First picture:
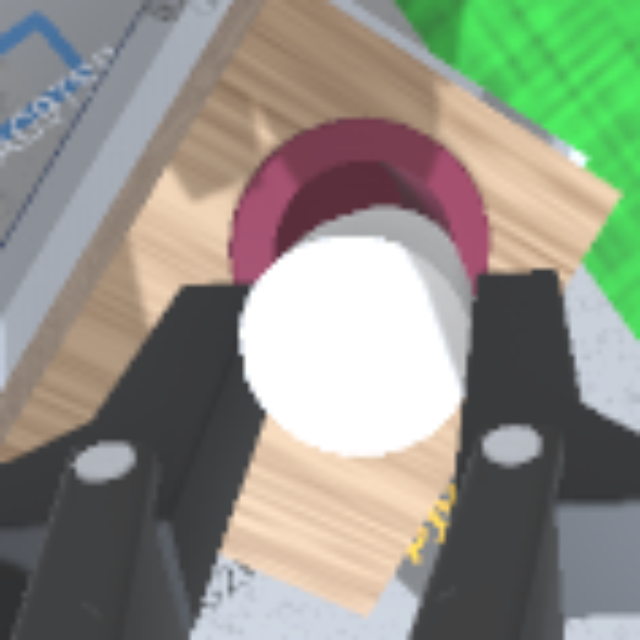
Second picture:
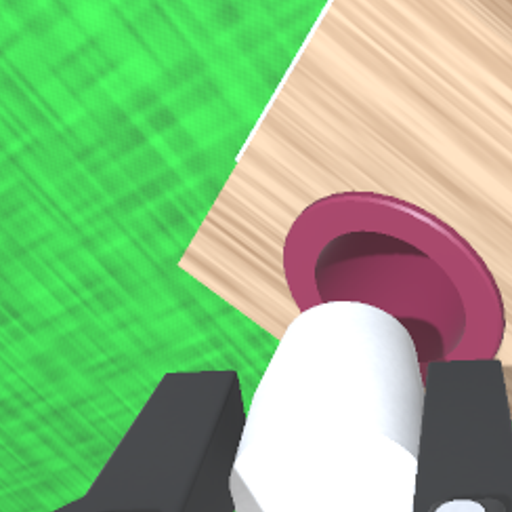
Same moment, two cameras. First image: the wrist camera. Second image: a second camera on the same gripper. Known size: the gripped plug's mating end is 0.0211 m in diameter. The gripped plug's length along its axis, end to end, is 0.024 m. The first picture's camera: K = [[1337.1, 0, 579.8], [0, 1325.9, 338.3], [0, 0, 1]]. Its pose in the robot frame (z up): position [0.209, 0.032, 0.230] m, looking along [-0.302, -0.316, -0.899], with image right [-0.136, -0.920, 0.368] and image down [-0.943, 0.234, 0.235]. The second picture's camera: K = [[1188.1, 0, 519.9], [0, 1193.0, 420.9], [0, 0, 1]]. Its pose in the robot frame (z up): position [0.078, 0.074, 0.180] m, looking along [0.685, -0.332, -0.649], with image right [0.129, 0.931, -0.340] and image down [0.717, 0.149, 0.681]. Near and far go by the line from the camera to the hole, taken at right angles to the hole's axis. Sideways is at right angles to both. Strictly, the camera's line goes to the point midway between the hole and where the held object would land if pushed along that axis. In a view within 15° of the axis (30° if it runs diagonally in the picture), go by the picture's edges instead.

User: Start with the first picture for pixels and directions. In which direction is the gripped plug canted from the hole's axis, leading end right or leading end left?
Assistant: right
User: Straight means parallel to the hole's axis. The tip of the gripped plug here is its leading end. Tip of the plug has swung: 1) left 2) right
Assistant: 2
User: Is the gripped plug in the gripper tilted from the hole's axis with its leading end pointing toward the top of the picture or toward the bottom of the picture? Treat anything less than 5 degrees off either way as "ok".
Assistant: ok
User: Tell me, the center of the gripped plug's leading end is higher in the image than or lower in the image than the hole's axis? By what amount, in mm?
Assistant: 1.1 mm lower
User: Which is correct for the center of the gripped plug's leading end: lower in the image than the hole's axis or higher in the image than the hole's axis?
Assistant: lower
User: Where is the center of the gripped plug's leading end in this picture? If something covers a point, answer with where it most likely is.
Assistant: [389, 279]
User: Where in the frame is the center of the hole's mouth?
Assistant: [365, 250]
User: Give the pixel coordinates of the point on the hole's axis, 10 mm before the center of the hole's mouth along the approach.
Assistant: [385, 265]
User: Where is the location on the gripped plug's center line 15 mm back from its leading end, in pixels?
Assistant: [370, 319]
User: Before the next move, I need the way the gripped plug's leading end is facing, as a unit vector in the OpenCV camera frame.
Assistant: [-0.01, -0.31, 0.95]
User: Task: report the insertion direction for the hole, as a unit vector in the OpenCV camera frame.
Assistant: [-0.37, -0.24, 0.90]
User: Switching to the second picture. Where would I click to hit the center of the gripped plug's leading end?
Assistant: [349, 355]
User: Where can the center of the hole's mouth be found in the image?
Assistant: [389, 299]
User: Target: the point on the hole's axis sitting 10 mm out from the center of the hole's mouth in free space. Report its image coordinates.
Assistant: [357, 347]
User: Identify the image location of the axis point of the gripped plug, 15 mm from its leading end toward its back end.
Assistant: [338, 437]
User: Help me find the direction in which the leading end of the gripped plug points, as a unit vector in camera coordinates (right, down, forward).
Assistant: [-0.02, -0.68, 0.73]
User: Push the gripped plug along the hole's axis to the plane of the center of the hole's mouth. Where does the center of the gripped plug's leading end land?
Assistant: [390, 293]
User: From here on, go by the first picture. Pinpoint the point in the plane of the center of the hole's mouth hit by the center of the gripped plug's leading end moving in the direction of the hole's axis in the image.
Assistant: [364, 259]
